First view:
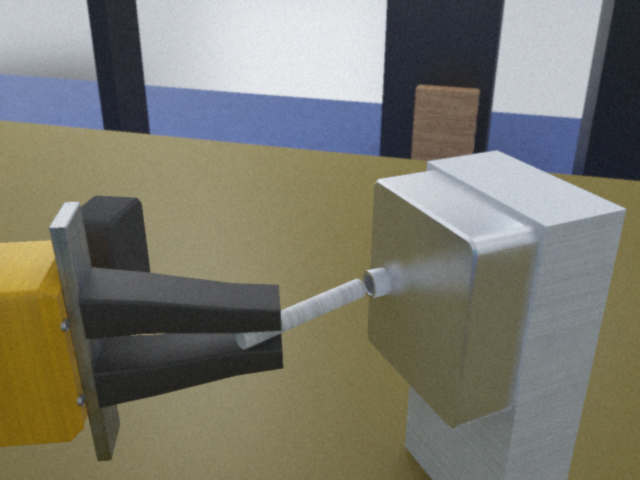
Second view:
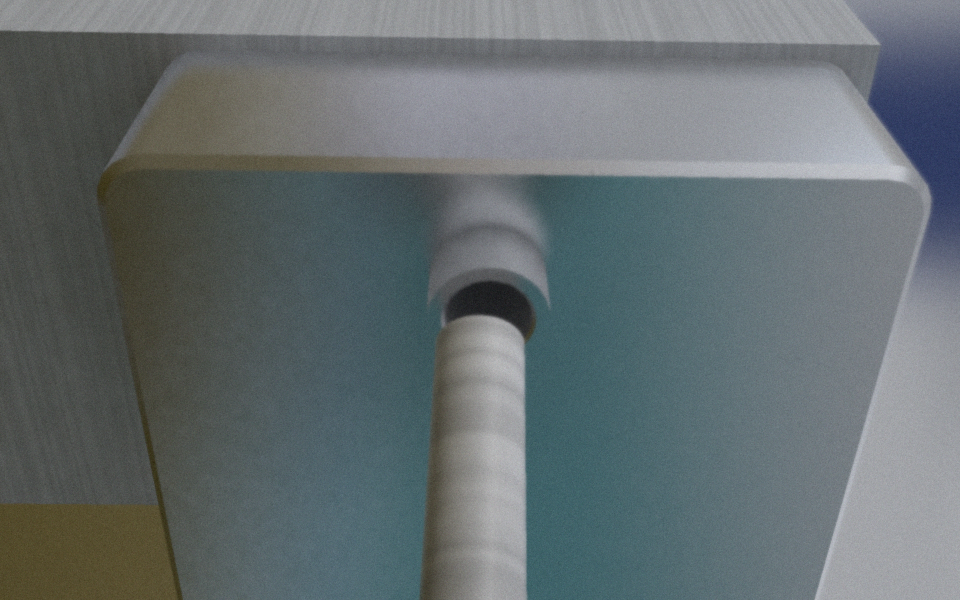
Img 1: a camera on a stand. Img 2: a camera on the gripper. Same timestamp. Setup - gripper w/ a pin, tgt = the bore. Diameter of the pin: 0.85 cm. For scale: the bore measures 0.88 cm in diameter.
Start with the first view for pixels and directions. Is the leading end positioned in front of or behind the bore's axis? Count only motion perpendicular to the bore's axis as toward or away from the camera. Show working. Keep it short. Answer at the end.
The first view: leading end at [359, 288], bore at [368, 284]
The second view: leading end at [479, 344], bore at [488, 320]
Let g be the gap along the axis, d the offset away from the first view's camera, and s the offset downward in the first view
s ≈ 0.6 mm
In the first view it looks 4.4 mm out along the axis: 0.9 g + 0.43 d = 4.4
In the second view it looks 2.3 mm out along the axis: 0.57 g - 0.71 d + 0.41 s = 2.3
Solving: g = 4.5 mm, d = 0.7 mm
=> behind

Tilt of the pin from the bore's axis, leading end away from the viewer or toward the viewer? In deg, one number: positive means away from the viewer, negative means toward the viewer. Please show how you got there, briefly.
If it were straight, the pin would be seen about 65° from end-on
It's seen about 55° from end-on
Its rear end leans 65 - 55 = 10° toward the viewer, so its leading end points away from the viewer
=> 10

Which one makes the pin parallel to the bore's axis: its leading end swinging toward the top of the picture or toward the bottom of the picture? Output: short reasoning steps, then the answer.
Leading end at [359, 288]
50 mm back along its center line: [265, 328]
If it were straight, that would be at [252, 312]
The difference has a component of 18.1 px toward the bottom of the picture
At about 2.47 px/mm, that's 18.1 / 2.47 = 7.3 mm
Its rear end leans asin(7.3 / 50) = 8° that way, so its leading end points toward the top of the picture
=> down
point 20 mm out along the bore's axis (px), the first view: [328, 293]
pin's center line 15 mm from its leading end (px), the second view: [476, 477]
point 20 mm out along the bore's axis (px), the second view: [491, 456]
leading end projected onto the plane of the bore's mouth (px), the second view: [479, 317]
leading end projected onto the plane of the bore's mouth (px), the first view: [368, 285]
